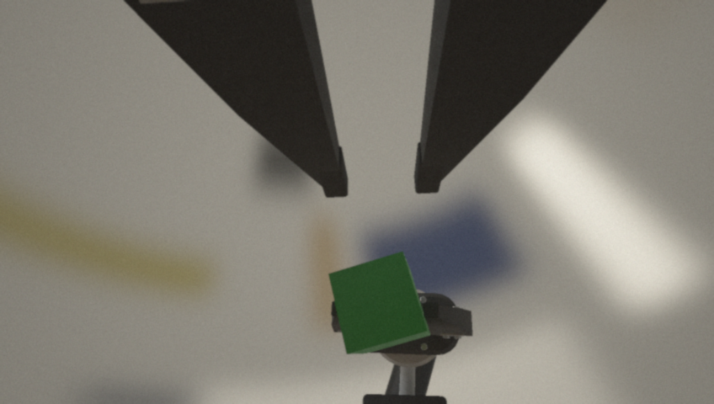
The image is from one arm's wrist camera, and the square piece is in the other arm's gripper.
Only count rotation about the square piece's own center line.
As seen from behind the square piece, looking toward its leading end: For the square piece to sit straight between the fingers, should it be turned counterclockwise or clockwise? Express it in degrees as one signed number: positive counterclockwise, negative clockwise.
17
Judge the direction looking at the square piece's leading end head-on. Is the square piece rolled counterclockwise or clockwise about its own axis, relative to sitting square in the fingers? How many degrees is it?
Counterclockwise, 17°
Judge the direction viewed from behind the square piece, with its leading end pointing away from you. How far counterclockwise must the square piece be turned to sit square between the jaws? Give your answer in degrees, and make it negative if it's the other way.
17
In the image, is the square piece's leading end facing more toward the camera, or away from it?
Toward
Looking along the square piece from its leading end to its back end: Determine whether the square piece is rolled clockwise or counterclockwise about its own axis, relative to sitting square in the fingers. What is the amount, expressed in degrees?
Counterclockwise, 17°
